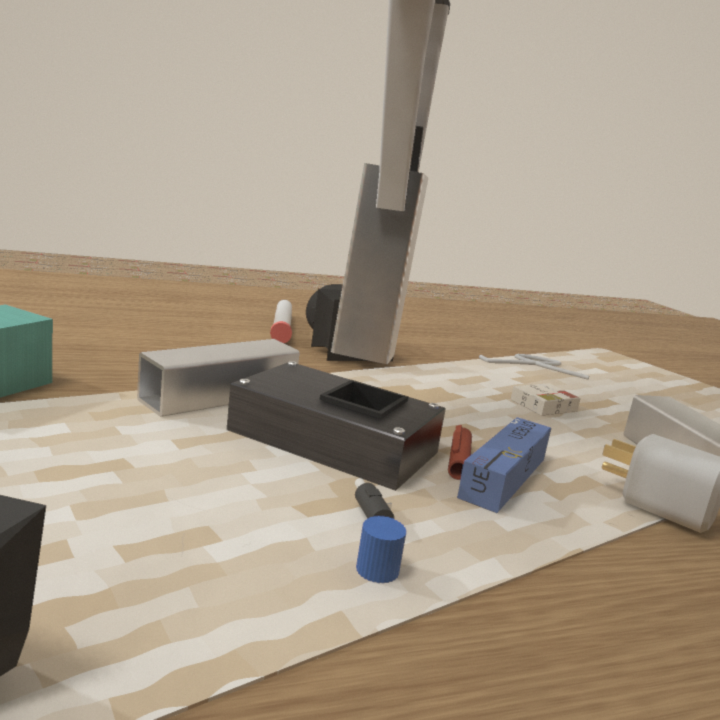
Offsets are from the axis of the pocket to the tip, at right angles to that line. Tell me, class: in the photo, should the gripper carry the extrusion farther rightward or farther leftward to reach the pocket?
It should carry it farther rightward.
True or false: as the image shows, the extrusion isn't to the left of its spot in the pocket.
False
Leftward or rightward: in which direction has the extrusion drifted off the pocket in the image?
Leftward
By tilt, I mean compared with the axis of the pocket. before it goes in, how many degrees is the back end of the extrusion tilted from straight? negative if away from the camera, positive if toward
-5°
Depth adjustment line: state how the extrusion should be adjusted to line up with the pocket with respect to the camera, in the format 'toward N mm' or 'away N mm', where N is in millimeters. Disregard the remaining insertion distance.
away 3.5 mm
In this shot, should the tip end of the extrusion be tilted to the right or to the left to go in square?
It should be tilted to the right.
